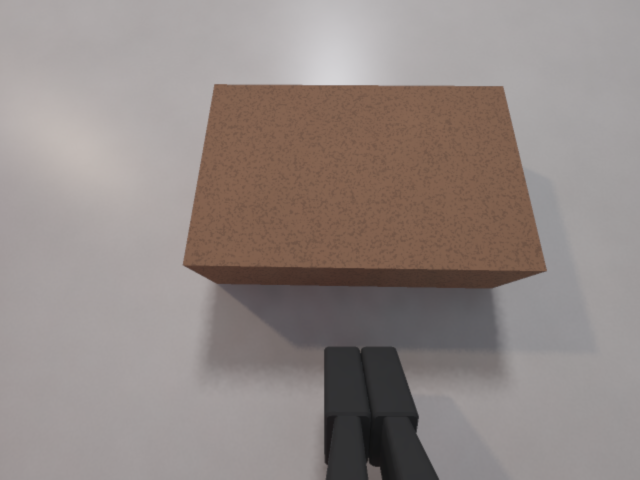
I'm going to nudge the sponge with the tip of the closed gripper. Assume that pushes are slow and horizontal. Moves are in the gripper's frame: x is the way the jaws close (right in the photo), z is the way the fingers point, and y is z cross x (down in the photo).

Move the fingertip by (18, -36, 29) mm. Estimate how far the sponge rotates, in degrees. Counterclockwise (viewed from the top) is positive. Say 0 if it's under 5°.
17

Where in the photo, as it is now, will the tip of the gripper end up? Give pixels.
(408, 215)

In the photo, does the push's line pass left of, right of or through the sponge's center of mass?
Right of it

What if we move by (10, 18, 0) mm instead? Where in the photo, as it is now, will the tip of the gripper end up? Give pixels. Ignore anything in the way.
(390, 416)
